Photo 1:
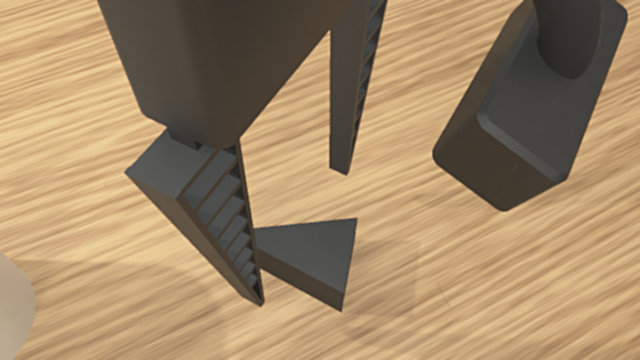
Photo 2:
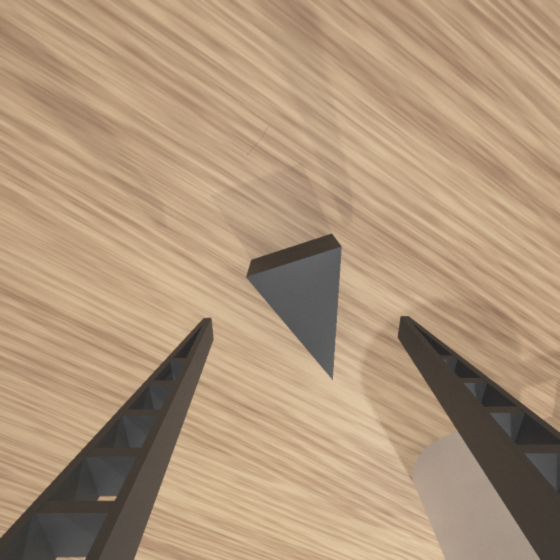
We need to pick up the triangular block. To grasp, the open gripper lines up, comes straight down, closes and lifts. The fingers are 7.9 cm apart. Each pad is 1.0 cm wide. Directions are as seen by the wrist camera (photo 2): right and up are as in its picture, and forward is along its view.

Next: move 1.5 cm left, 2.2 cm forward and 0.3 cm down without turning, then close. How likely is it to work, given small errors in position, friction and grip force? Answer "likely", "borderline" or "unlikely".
likely
